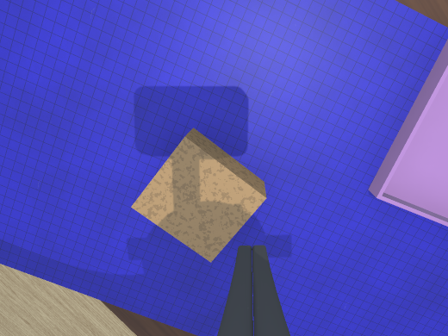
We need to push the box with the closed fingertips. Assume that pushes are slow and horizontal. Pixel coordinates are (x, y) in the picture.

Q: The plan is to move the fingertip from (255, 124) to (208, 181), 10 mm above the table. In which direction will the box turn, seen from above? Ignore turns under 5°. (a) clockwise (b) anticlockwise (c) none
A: c
